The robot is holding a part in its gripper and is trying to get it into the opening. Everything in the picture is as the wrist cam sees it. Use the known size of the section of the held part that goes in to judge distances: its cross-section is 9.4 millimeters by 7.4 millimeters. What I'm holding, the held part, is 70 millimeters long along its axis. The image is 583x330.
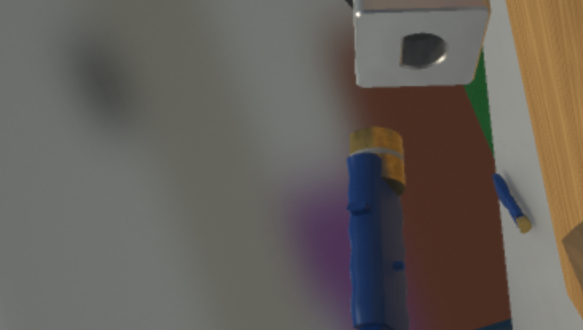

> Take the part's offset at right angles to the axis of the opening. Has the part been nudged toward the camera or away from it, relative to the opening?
Toward it
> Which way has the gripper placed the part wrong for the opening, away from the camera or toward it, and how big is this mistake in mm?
Toward the camera, 1.4 mm.
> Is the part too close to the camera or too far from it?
Too close
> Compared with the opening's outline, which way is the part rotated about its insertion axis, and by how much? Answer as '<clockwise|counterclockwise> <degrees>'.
counterclockwise 21.6
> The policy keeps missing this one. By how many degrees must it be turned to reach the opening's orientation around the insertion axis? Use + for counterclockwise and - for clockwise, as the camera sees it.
-21.6°
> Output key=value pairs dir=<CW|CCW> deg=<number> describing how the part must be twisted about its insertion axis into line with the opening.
dir=CW deg=21.6
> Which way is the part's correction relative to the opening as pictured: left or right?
Right
